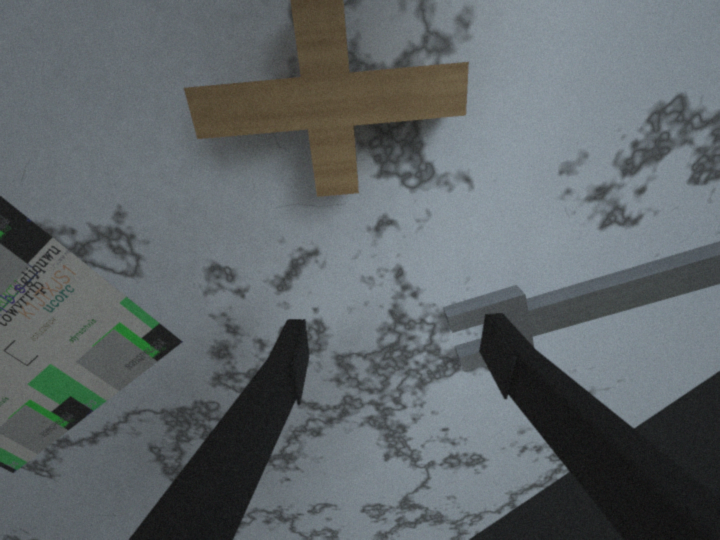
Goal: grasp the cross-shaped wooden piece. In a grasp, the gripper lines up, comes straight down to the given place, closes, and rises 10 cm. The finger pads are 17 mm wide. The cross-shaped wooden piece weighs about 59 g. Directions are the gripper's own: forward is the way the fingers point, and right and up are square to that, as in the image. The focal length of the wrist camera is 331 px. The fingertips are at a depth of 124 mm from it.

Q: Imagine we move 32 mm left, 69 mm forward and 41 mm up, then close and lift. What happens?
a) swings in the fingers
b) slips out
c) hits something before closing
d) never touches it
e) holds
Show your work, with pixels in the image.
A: Open fingertips: (254, 190) and (382, 187)
Their height above the table: 8 mm
Way in: clear.
The fingers overlap it by 25 mm from their tips.
Width at the pads: 18 mm
Once gripped, the pads press on it head-on.
Weight: about 59 g
Center of mass: (330, 103), 35 mm horizontally from the middle of where it's gripped
The pads can hold that.
Answer: e
